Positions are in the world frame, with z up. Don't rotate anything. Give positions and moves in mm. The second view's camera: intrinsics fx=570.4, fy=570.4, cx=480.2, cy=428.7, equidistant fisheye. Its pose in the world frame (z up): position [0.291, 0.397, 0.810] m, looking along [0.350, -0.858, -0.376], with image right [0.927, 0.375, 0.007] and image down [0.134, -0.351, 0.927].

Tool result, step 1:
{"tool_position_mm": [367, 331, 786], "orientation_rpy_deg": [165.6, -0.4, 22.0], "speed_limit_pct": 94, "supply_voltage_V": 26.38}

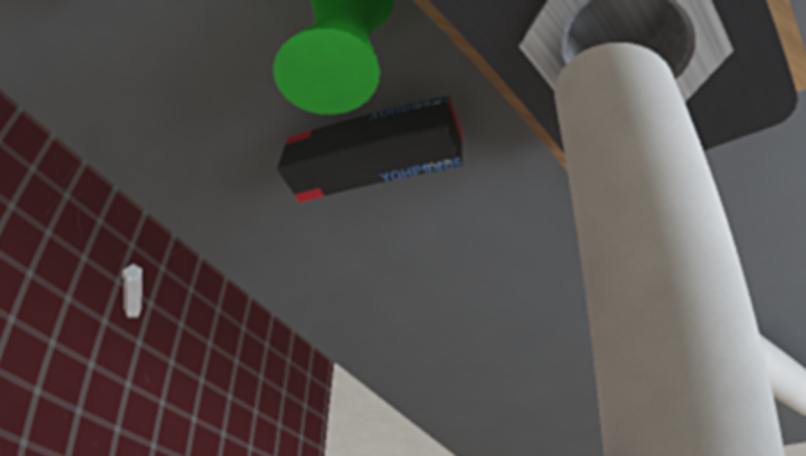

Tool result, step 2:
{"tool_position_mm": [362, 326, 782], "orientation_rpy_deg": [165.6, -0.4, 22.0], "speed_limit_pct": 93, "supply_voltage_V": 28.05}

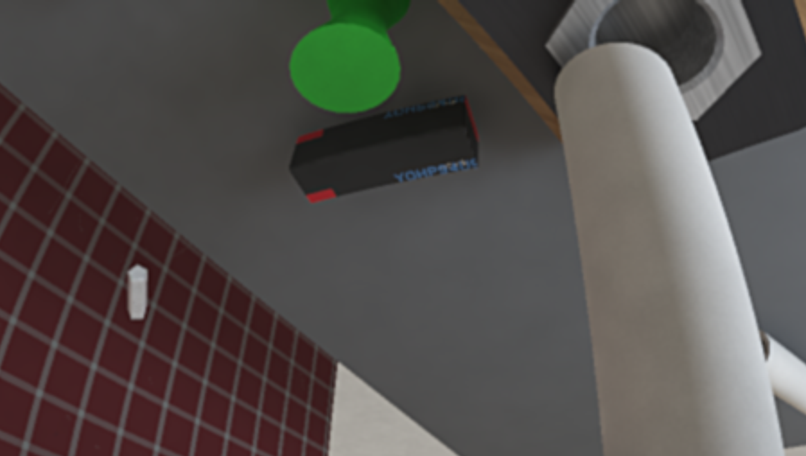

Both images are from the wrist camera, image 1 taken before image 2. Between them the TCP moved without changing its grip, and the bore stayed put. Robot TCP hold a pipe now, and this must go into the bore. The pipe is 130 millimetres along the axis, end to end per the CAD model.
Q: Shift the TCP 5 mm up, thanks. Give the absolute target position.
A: [362, 326, 787]
